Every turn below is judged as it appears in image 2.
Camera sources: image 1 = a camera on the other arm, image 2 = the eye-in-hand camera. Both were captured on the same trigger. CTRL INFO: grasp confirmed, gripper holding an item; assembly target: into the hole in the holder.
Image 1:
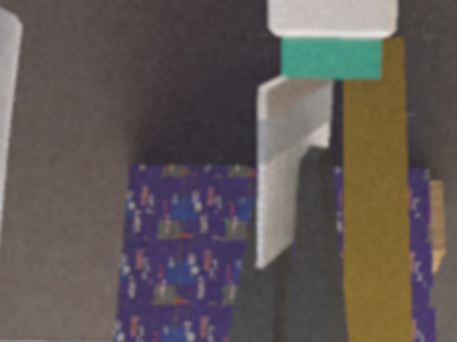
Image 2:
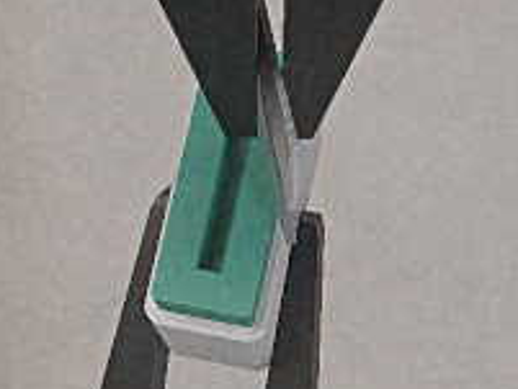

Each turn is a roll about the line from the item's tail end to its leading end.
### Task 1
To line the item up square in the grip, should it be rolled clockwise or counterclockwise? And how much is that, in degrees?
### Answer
clockwise, 13°
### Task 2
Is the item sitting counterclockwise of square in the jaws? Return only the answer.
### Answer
yes
